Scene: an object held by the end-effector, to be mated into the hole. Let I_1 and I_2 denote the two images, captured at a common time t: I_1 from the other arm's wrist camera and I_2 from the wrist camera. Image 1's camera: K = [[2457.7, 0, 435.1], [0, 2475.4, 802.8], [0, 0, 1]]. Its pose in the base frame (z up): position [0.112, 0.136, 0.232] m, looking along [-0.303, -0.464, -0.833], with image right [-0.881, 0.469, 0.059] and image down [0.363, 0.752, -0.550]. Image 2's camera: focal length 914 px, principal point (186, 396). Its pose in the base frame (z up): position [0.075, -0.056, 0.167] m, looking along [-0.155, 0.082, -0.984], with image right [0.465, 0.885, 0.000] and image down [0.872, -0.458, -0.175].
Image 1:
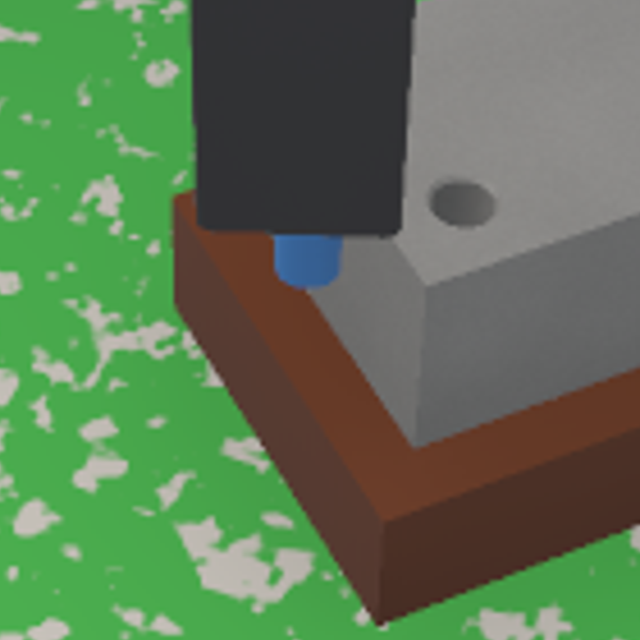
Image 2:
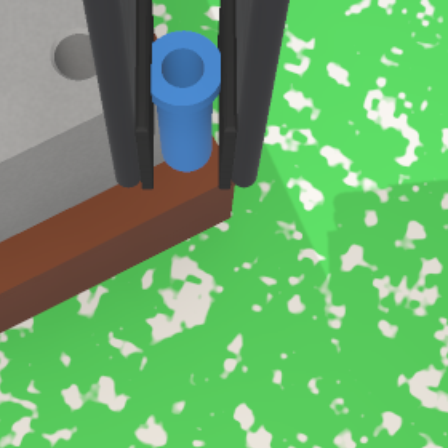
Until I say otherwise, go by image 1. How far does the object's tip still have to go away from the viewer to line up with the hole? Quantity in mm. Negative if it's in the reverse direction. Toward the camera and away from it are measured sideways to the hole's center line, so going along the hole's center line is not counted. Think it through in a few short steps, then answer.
Image 1: tip at (307, 265), hole at (464, 200)
Image 2: tip at (186, 148), hole at (78, 54)
Let g be the gap along the axis, d the offset away from image 1's camera, and s the offset to the right in image 1
s ≈ -16.2 mm
In image 1 it looks -7.9 mm out along the axis: 0.73 g + 0.68 d + 0.03 s = -7.9
In image 2 it looks 11.8 mm across the axis (right is positive): -0.97 d + 0.25 s = 11.8
Solving: g = 5.1 mm, d = -16.3 mm
=> 16.3

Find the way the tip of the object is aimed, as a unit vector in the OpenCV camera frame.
[-0.06, 0.57, 0.82]

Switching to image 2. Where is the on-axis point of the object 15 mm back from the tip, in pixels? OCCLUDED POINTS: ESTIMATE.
(183, 92)

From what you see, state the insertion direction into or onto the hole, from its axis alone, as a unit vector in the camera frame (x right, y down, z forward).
[0.00, 0.18, 0.98]

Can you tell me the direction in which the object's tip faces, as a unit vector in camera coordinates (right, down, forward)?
[0.02, 0.18, 0.98]

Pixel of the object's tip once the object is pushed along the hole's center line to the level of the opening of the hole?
(186, 163)

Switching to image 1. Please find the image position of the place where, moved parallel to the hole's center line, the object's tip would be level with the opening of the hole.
(307, 298)
